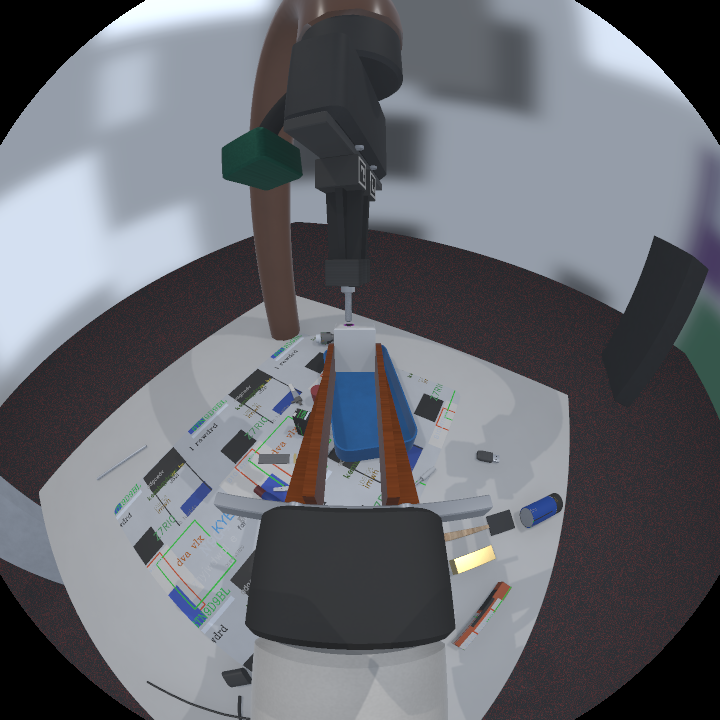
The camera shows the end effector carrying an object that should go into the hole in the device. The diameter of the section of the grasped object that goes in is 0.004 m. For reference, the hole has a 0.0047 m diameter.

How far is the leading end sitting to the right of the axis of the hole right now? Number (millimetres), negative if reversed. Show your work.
Leading end at (348,321), hole at (349,324)
Gap along the axis ≈ 1.9 mm
Pushed straight in, it lands at (348,324)
Its miss has a component of 0.6 px to the left
Scale that way ≈ 1.67 px/mm
Offset = 0.6 / 1.67 = 0.4 mm
=> -0.4

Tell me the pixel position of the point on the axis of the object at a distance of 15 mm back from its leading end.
(348,296)

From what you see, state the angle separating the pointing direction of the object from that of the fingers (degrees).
0°

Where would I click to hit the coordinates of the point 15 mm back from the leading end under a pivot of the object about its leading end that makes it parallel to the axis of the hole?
(348,296)
